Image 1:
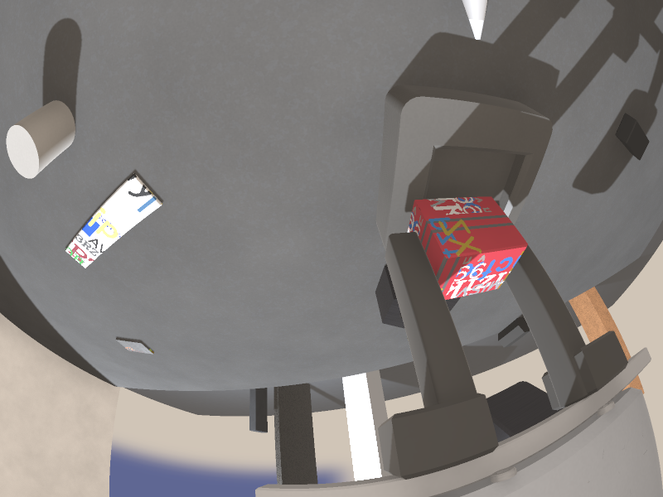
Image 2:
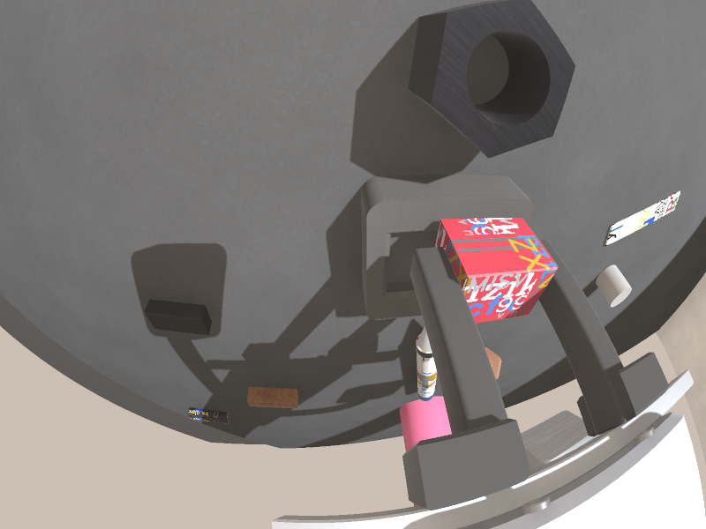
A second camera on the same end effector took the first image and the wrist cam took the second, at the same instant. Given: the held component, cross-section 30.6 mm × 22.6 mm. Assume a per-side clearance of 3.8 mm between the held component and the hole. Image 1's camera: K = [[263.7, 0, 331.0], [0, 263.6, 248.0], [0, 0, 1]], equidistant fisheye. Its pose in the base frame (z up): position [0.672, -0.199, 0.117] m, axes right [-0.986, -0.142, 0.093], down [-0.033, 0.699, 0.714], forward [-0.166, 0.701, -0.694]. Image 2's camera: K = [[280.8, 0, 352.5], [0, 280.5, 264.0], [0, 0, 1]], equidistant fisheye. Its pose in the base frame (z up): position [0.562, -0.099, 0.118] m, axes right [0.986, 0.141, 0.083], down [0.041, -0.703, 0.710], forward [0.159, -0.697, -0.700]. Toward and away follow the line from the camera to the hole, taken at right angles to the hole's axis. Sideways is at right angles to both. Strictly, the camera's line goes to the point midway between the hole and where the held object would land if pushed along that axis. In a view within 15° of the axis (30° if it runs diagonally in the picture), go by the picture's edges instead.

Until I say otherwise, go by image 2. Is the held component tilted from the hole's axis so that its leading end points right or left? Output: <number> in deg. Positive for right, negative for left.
1
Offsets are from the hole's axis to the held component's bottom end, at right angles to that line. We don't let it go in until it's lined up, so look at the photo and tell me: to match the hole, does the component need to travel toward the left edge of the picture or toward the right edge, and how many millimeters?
Toward the left edge, 14.8 mm
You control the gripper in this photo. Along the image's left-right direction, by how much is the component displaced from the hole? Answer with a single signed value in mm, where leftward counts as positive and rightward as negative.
-14.8 mm
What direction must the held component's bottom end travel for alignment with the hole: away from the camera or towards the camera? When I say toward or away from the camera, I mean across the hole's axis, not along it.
away
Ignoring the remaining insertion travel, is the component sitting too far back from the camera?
No.
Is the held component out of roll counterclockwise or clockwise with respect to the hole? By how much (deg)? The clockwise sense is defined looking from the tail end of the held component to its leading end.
0 degrees
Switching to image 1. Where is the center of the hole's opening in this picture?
(477, 192)
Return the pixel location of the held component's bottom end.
(447, 222)
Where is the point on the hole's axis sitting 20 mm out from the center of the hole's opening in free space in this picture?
(507, 230)
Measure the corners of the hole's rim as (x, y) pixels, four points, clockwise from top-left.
(438, 151), (528, 158), (502, 222), (421, 228)
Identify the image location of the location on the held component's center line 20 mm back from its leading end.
(471, 265)
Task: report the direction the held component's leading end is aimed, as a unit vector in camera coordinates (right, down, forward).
[-0.11, -0.72, 0.68]
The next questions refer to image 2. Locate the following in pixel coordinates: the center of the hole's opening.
(440, 265)
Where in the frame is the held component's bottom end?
(475, 244)
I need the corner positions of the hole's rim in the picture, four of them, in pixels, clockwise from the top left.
(392, 237), (497, 230), (475, 286), (387, 296)
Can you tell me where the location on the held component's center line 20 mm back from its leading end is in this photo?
(498, 288)
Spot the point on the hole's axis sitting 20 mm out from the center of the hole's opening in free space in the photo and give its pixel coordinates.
(457, 310)
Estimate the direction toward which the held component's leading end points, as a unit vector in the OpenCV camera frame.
[-0.06, -0.70, 0.71]
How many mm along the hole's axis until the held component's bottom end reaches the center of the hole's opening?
2.0 mm
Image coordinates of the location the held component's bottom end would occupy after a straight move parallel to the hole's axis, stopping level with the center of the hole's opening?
(473, 240)
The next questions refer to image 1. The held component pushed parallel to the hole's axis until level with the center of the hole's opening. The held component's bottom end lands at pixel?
(445, 218)
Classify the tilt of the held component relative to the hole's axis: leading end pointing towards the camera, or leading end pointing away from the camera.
towards
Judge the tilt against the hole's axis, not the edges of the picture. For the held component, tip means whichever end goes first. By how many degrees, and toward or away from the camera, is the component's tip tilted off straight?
2 degrees, toward the camera.
